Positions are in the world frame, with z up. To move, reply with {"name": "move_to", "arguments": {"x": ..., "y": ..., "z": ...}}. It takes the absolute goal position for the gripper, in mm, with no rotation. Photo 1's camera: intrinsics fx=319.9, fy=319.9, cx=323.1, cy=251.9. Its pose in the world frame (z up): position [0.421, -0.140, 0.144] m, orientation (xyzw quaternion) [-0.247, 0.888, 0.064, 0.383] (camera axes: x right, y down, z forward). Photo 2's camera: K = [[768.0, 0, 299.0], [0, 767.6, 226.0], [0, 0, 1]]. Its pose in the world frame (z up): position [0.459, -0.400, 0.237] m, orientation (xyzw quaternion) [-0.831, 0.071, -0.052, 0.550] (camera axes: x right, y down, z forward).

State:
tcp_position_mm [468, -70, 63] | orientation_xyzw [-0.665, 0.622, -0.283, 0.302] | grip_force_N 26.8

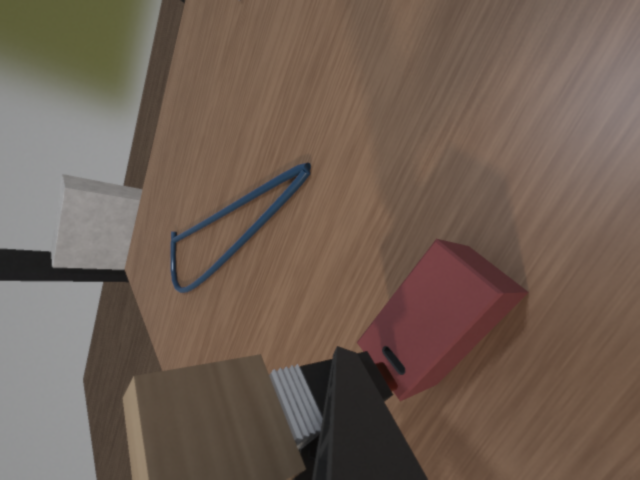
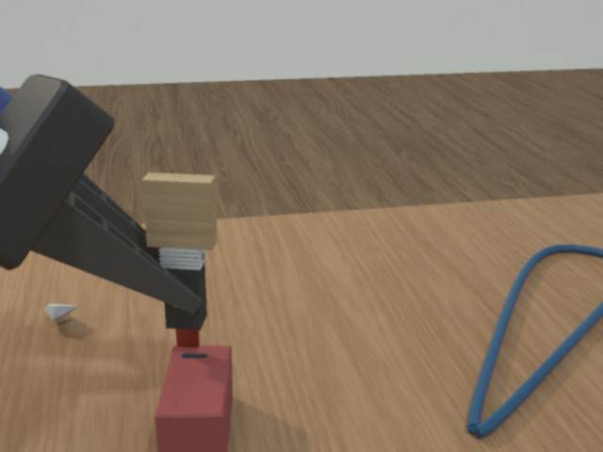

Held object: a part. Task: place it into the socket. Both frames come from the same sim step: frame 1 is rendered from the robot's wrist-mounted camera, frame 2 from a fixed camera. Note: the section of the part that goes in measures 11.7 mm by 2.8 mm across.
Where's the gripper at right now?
[468, -70, 63]
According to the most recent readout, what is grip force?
26.8 N
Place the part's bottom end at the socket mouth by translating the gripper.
{"name": "move_to", "arguments": {"x": 471, "y": -75, "z": 60}}
